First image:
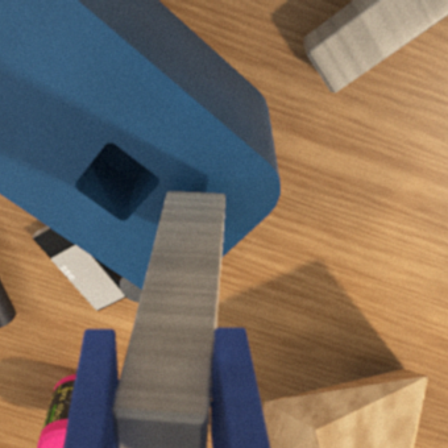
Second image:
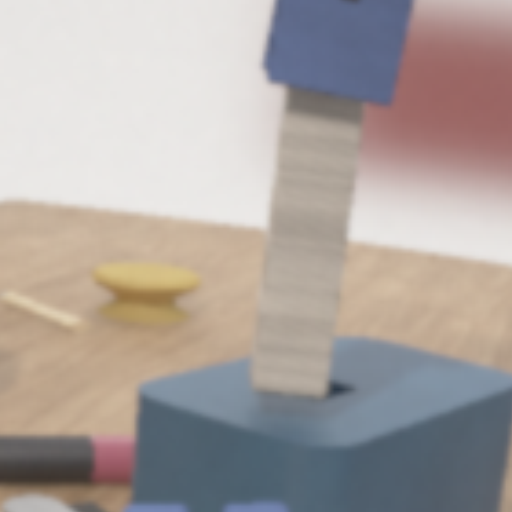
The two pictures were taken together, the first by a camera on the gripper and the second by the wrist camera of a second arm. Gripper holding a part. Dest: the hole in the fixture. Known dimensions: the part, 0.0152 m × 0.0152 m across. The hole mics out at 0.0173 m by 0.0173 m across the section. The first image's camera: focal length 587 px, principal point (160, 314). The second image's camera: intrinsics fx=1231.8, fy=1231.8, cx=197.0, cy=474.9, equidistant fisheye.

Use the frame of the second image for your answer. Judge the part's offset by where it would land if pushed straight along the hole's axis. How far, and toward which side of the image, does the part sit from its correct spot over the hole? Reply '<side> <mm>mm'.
left 5mm
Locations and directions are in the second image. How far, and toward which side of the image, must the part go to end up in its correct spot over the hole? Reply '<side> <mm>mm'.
right 5mm
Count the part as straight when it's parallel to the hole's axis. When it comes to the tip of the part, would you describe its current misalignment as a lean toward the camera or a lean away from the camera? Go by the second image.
Toward
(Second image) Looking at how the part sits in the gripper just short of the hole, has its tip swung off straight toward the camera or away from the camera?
Its tip has swung 2° toward the camera.
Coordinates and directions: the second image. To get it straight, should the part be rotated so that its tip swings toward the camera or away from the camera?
Away from the camera
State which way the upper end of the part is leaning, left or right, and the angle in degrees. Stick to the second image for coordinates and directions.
Right, 2 degrees
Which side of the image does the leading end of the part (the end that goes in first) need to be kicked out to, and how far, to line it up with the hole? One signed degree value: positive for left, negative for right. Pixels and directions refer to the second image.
-2°
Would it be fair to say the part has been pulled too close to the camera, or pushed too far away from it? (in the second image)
pulled
